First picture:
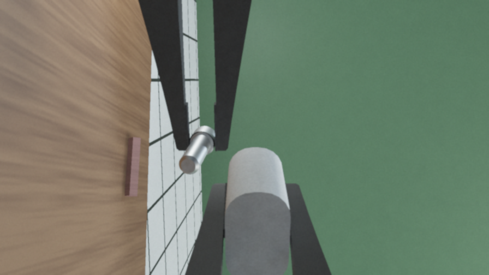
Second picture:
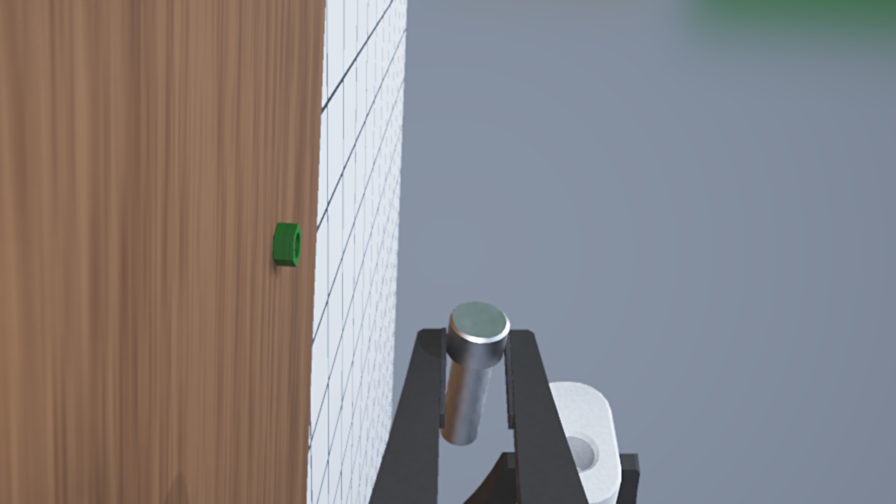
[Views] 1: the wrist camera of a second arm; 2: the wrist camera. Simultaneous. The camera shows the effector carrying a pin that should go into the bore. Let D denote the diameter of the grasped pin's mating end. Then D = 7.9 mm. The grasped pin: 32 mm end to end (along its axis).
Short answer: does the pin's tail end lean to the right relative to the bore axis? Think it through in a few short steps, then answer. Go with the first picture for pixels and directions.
Tip at [188, 166]
30 mm back along its center line: [204, 139]
If it were straight, that would be at [196, 135]
The difference has a component of 8.2 px to the right
At about 2.3 px/mm, that's 8.2 / 2.3 = 3.6 mm
Its tail end leans asin(3.6 / 30) = 7° that way, so its tip points to the left
Answer: yes
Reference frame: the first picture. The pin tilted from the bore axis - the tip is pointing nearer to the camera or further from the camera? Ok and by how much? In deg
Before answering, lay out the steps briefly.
Tip at [188, 166]
30 mm back along its center line: [204, 139]
If it were straight, that would be at [196, 135]
The difference has a component of 2.2 px further from the camera
At about 2.12 px/mm, that's 2.2 / 2.12 = 1.0 mm
Its tail end leans asin(1.0 / 30) = 2° that way, so its tip points nearer to the camera
Answer: 2° nearer
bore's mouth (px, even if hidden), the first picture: [254, 178]
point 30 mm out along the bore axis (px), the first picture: [253, 145]
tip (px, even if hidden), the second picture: [458, 434]
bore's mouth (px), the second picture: [573, 451]
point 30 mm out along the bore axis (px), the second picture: [589, 354]
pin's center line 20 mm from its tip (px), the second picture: [471, 365]
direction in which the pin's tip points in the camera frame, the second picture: [-0.12, 0.79, 0.60]
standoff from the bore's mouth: 7.1 mm
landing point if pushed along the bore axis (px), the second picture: [458, 455]
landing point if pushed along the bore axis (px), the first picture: [185, 174]
